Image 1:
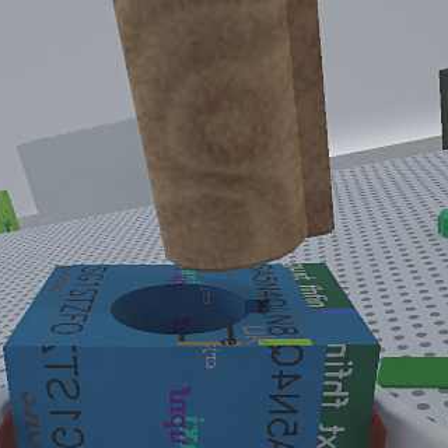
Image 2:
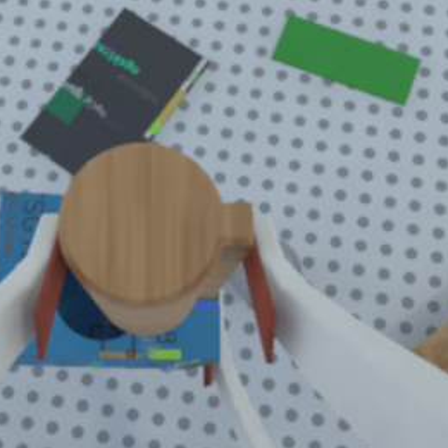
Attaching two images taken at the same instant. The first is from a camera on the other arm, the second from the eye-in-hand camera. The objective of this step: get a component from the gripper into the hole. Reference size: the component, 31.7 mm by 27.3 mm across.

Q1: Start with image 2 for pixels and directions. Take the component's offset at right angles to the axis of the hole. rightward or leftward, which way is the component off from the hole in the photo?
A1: rightward
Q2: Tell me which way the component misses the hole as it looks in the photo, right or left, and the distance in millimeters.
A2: Right, 11 millimeters
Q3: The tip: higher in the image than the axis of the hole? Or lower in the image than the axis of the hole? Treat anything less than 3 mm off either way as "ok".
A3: ok
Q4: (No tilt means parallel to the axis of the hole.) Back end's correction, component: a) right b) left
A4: a
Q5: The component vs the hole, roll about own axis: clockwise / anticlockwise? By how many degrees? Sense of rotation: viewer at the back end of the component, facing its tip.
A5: anticlockwise, 0.4°
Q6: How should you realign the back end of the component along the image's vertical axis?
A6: Tilt it up
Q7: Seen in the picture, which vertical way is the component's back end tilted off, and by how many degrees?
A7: Down, 2.7°
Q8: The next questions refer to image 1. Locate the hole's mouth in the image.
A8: [179, 306]
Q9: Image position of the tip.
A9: [236, 246]
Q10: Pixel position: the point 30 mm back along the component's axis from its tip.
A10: [210, 79]
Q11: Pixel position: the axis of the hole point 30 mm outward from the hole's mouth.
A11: [177, 149]
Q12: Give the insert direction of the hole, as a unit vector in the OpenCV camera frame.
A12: [0.01, 0.91, 0.41]
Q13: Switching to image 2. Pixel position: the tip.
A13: [146, 284]
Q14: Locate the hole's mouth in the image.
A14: [102, 291]
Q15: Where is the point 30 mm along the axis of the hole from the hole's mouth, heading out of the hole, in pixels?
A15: [115, 272]
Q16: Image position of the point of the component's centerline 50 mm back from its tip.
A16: [144, 256]
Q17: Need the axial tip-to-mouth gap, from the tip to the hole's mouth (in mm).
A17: 12 mm
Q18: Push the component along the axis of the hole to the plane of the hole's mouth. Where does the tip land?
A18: [139, 291]
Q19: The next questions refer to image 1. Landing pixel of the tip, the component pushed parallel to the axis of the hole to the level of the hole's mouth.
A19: [234, 305]
